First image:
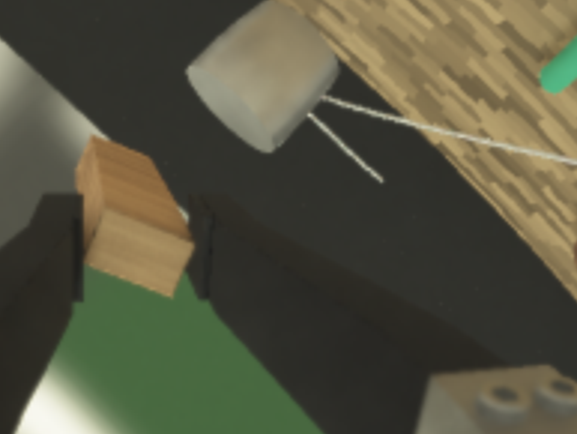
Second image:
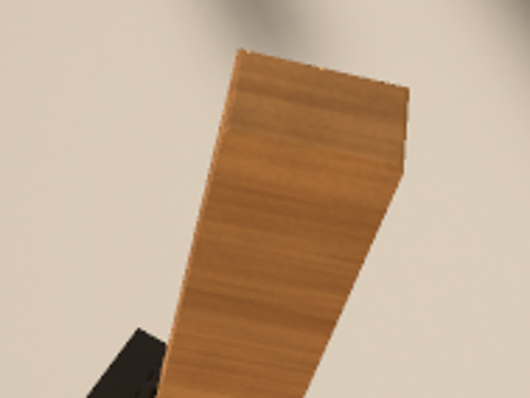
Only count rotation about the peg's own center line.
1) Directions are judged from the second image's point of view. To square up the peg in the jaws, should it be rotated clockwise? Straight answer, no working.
yes
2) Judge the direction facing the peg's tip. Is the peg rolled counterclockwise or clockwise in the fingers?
counterclockwise
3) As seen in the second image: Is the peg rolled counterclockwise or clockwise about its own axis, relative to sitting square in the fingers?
counterclockwise
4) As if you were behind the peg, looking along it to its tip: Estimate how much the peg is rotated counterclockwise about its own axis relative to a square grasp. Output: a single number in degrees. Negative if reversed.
-22.3
